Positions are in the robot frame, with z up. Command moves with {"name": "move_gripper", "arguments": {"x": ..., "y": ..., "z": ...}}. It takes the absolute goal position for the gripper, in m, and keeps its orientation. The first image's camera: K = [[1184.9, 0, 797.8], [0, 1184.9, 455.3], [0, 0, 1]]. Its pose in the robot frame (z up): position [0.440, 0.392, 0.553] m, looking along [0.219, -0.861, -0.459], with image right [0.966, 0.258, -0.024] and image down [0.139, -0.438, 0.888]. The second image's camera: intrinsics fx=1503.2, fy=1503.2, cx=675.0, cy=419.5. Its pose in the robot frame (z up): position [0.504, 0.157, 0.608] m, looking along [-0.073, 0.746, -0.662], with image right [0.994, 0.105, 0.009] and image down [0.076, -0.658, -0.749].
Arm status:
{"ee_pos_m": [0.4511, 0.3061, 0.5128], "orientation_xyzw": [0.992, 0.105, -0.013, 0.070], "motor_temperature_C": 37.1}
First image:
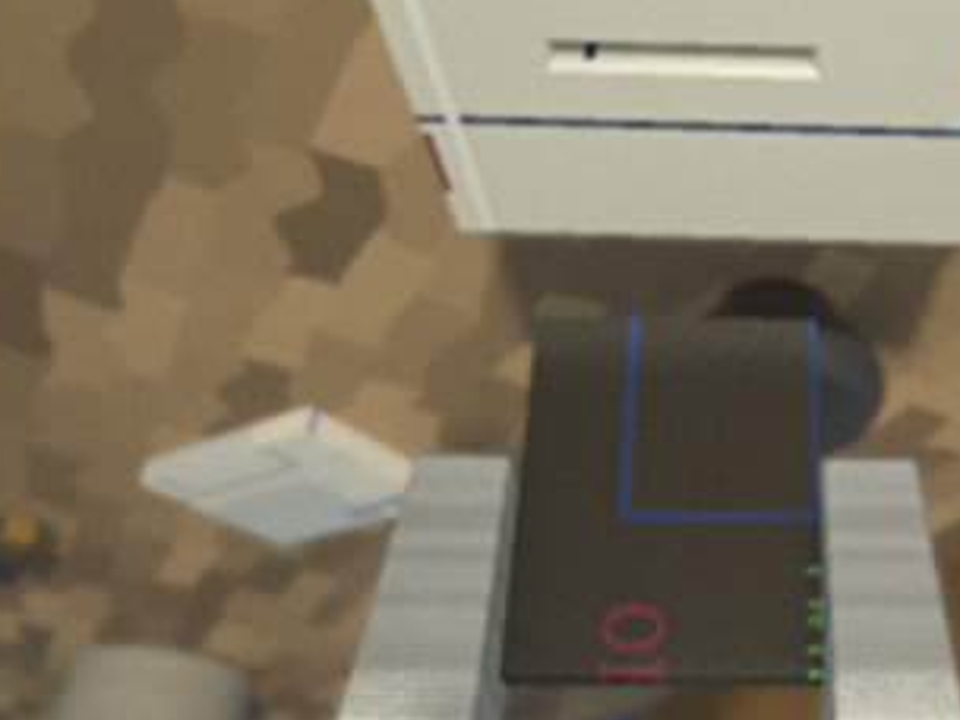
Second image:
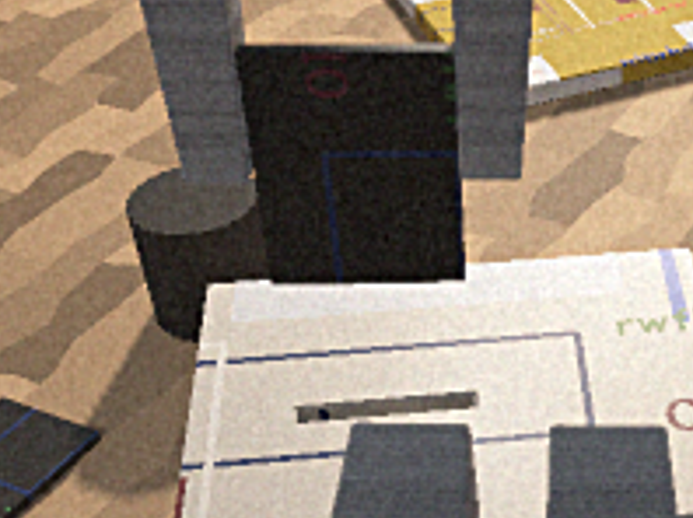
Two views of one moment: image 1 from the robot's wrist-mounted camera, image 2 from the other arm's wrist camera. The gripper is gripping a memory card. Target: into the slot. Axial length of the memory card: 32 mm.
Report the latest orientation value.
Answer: [0.992, 0.105, -0.013, 0.070]

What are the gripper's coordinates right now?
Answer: [0.4511, 0.3061, 0.5128]

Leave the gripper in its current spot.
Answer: {"name": "move_gripper", "arguments": {"x": 0.4511, "y": 0.3061, "z": 0.5128}}
